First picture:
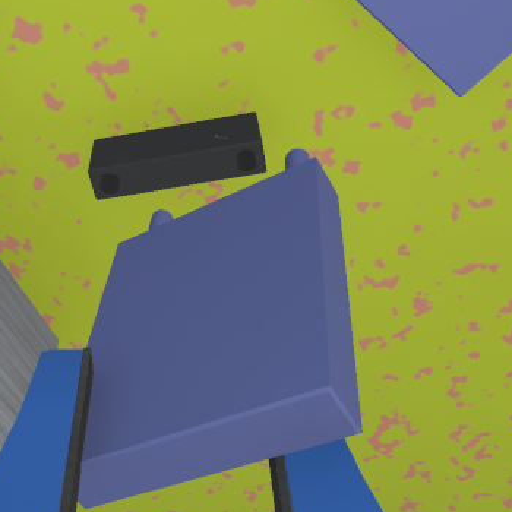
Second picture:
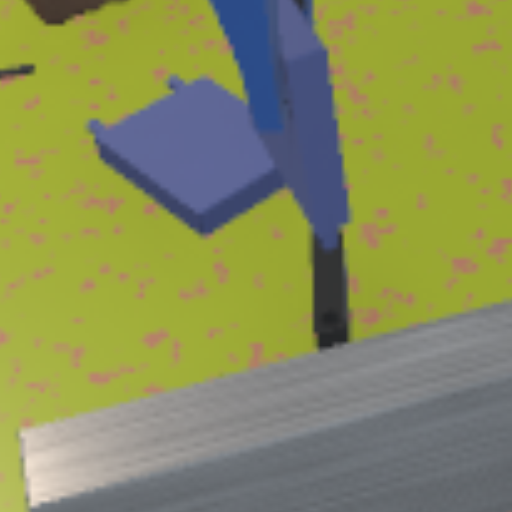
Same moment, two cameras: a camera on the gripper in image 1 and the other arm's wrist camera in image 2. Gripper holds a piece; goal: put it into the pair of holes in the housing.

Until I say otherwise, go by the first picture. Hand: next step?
Swing the piece's tail end 7° to the right, pivoting on its tip. Twist it 21° clockwise, as seen from its tail end. Shift the piece 9.2 mm to the left and 4.3 mm away from the viewer. Then guide it straight in.
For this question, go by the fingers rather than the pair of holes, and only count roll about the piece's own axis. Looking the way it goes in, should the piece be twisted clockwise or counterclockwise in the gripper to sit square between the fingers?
It should be twisted clockwise in the gripper.
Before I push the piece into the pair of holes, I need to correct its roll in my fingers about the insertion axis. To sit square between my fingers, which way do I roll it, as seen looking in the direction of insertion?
Clockwise
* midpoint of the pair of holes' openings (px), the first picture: (177, 172)
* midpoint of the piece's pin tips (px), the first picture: (227, 187)
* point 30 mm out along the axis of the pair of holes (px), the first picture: (177, 264)
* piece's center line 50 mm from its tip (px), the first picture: (200, 405)
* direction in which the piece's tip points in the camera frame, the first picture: [0.12, -0.57, 0.81]
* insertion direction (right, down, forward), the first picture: [0.00, -0.56, 0.83]
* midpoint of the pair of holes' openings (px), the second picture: (328, 276)
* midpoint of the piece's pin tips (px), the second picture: (306, 204)
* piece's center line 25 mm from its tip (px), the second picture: (291, 123)
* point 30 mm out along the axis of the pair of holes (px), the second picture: (312, 174)
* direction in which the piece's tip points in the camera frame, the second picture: [0.04, 0.56, 0.83]
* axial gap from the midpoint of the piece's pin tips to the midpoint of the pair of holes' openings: 14.0 mm
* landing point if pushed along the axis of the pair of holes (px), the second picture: (313, 249)
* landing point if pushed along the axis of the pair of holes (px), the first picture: (223, 150)
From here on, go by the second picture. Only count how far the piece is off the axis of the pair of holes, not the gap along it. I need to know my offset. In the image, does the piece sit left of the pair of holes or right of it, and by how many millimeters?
Left of it, 2.4 mm
